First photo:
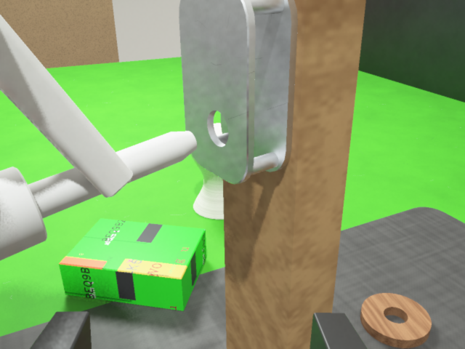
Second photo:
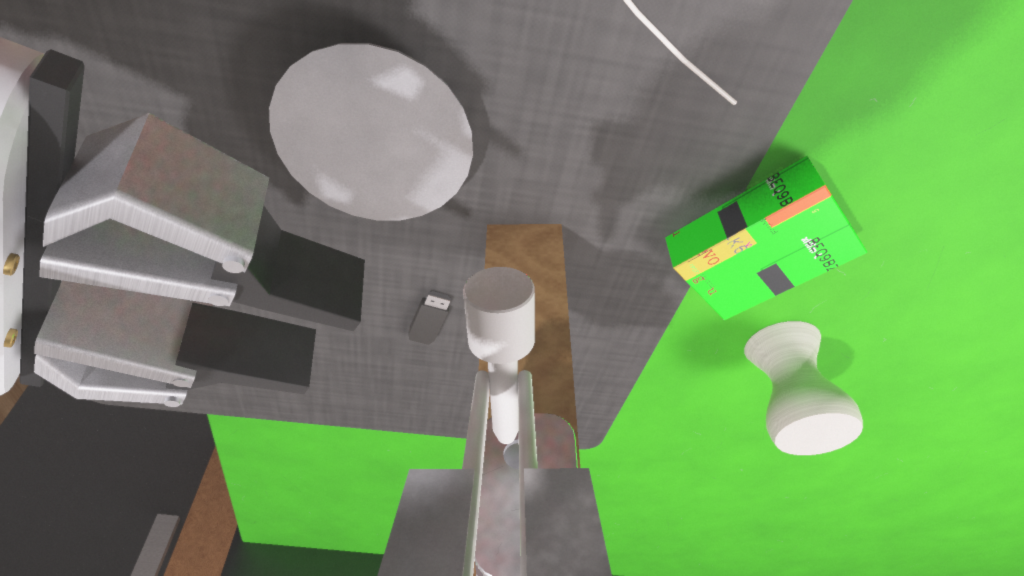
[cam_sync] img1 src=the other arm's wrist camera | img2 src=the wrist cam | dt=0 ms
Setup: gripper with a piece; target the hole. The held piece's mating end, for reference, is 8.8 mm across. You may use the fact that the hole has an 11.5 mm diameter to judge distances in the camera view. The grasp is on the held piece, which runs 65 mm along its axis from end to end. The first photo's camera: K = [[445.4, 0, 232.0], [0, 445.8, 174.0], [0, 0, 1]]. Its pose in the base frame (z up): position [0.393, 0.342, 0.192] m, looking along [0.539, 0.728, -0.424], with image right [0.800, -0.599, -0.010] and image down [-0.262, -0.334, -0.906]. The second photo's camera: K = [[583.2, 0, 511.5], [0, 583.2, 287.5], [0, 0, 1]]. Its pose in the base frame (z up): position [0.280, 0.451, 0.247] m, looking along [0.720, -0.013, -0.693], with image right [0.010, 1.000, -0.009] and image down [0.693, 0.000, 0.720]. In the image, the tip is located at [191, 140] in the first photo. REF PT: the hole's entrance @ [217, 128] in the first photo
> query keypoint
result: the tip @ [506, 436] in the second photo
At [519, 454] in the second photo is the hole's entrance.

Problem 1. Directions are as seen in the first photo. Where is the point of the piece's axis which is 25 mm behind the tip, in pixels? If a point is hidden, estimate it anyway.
[111, 172]
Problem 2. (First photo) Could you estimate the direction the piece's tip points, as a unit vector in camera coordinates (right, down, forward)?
[0.78, -0.36, 0.50]
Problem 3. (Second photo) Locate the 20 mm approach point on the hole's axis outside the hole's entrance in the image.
[519, 424]
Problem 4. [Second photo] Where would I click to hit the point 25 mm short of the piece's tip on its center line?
[503, 387]
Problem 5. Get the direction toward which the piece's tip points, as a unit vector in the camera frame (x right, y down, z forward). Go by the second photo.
[0.02, 0.77, 0.64]
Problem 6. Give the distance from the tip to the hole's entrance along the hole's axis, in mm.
12
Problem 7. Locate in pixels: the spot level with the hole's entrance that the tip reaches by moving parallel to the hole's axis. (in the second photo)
[506, 454]
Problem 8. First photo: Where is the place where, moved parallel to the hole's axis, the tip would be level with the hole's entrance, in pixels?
[225, 131]
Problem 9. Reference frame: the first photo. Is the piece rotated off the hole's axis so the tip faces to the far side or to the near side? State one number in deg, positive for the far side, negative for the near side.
-1.6
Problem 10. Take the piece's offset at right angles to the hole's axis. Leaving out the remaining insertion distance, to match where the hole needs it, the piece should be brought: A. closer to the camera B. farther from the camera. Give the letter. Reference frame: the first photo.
B
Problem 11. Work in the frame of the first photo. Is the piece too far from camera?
No
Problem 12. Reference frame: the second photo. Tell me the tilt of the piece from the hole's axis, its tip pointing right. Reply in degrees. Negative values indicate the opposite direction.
0.8
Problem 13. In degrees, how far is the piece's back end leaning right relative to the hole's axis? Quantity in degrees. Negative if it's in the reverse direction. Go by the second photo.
-0.8
